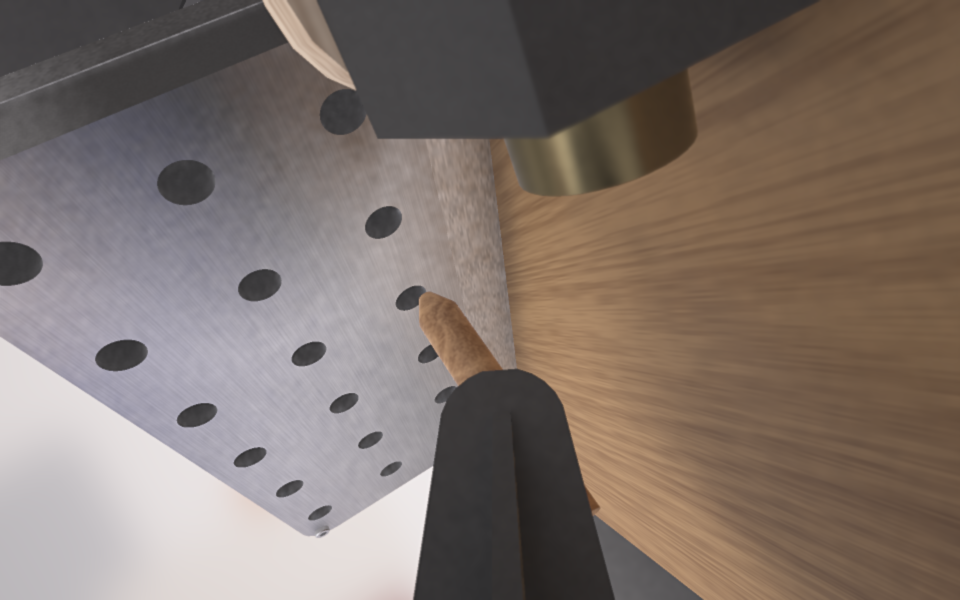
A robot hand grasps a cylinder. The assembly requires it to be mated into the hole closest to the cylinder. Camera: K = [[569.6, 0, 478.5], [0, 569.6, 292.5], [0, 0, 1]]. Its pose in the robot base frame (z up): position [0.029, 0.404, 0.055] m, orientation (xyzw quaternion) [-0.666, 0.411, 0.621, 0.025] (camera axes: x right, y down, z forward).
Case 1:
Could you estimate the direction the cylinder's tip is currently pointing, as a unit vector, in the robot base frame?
[0.07, 1.00, 0.00]

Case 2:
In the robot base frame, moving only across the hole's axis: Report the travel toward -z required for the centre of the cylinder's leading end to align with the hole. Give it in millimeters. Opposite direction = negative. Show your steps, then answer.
Move to the right ≈ 1.8 mm, along [0.19, 0.00, -0.98]
Move away from the viewer ≈ -1.6 mm, along [-0.98, 0.00, -0.19]
z: 1.8 × -0.98 + -1.6 × -0.19 = -1.5 mm
Answer: 1.5

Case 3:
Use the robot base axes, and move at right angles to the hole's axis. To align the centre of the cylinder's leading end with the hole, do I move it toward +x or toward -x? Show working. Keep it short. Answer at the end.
Move to the right ≈ 1.8 mm, along [0.19, 0.00, -0.98]
Move away from the viewer ≈ -1.6 mm, along [-0.98, 0.00, -0.19]
x: 1.8 × 0.19 + -1.6 × -0.98 = 1.9 mm
Answer: +x

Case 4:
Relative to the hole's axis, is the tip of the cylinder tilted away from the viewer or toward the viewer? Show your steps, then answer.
Tip at (426, 297)
10 mm back along its center line: (450, 333)
If it were straight, that would be at (450, 331)
The difference has a component of 1.8 px away from the viewer
At about 2.68 px/mm, that's 1.8 / 2.68 = 0.7 mm
Its back end leans asin(0.7 / 10) = 4° that way, so its tip points toward the viewer
Answer: toward
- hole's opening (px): (383, 222)
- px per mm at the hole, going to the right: 4.5
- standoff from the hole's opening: 22.2 mm
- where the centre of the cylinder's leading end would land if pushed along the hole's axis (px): (380, 231)
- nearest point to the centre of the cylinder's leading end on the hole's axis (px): (430, 288)
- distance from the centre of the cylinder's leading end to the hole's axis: 2.4 mm
